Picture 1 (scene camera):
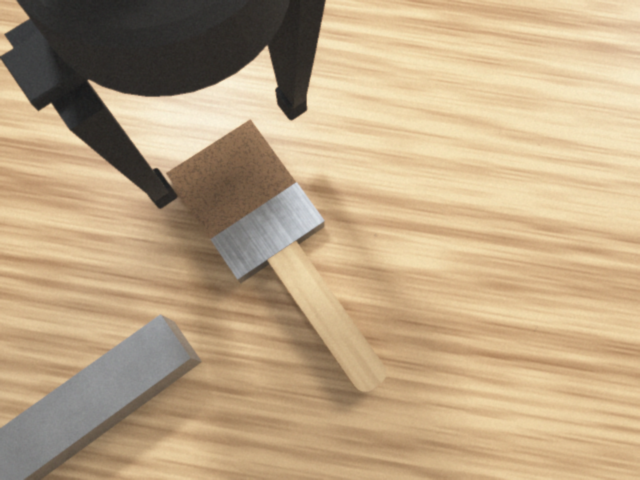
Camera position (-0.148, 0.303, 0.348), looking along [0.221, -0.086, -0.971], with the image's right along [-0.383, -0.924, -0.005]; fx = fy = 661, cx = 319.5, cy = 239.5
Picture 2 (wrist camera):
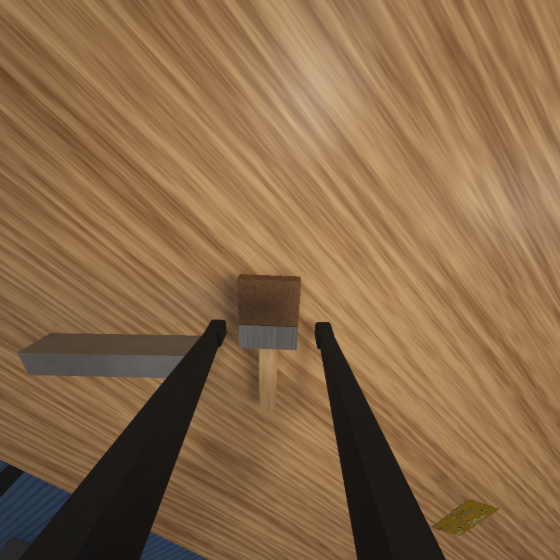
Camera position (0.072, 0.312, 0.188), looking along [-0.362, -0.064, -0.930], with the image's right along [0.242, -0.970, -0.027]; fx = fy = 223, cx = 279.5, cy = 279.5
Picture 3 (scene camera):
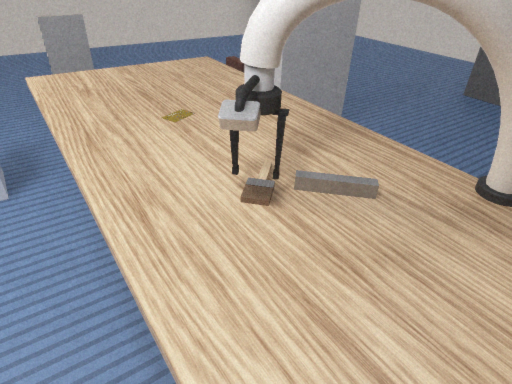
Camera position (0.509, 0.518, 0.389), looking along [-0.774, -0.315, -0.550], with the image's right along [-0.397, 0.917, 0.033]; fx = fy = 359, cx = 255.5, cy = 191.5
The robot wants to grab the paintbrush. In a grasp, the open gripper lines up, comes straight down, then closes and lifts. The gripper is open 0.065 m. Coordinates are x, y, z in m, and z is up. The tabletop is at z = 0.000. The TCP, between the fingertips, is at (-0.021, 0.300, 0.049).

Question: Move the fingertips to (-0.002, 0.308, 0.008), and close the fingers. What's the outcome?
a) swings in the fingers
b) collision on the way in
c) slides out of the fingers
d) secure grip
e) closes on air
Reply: d

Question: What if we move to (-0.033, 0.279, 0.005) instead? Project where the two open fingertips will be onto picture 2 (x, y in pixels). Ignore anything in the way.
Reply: (258, 316) and (327, 317)
